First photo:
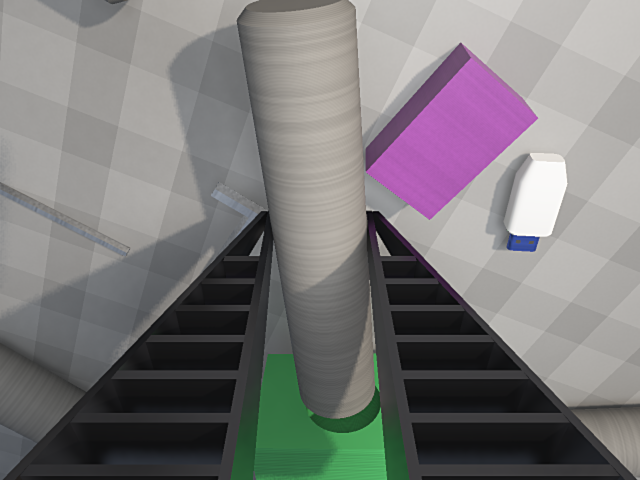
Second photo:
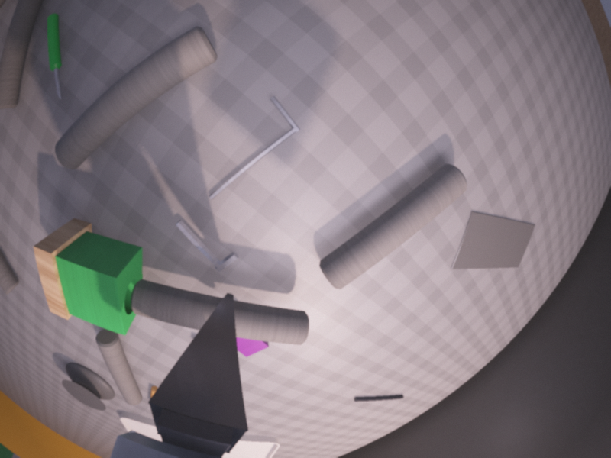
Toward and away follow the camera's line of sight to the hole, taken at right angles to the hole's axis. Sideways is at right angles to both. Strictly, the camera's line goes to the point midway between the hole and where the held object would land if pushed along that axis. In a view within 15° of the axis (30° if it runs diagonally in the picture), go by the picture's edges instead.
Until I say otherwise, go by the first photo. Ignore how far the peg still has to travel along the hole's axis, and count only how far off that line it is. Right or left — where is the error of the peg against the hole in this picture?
Left
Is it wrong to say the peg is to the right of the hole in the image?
Yes
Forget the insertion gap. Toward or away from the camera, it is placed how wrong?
Too far away from the camera
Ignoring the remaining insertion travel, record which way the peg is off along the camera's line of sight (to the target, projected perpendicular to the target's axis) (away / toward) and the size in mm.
Away, 1 mm
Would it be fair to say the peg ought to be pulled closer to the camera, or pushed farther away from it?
pulled
